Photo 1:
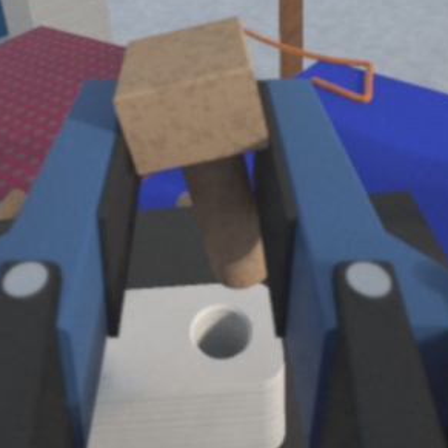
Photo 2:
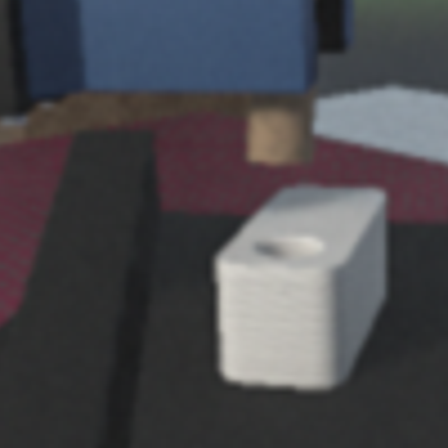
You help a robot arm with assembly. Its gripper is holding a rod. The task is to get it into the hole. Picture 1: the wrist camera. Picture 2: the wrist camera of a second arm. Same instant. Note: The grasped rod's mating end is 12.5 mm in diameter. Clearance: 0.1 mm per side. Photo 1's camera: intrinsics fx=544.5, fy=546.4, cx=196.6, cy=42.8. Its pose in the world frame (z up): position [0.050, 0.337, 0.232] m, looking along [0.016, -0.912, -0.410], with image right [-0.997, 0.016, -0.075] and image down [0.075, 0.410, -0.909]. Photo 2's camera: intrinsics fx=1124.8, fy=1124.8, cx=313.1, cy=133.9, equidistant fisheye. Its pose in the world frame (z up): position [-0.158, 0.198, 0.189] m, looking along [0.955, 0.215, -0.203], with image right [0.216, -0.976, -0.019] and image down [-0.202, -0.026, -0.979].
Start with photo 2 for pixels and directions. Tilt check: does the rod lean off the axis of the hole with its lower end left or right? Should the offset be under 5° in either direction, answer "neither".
neither

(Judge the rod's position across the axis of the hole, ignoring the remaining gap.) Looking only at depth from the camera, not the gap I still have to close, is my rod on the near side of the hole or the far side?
It's on the near side.

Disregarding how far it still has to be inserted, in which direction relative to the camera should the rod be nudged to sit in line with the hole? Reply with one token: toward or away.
away

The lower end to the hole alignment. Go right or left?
Right

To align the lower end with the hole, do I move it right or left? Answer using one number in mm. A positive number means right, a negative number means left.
+1

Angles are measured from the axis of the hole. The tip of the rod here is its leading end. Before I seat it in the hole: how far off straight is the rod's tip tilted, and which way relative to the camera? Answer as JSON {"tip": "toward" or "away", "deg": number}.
{"tip": "toward", "deg": 9}

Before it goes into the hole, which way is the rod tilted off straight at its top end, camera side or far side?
Far side
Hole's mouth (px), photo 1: (221, 330)
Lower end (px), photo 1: (241, 264)
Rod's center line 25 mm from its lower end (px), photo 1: (215, 172)
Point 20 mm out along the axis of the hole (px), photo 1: (215, 265)
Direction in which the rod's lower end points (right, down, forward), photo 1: [0.24, 0.89, 0.40]
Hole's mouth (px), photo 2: (288, 246)
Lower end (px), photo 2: (281, 160)
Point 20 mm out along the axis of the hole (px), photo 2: (286, 149)
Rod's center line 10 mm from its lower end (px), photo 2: (282, 108)
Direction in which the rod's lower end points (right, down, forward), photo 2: [-0.02, 1.00, 0.05]
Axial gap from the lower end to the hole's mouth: 19 mm
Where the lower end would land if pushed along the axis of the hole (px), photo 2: (283, 255)
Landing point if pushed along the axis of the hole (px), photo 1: (245, 327)
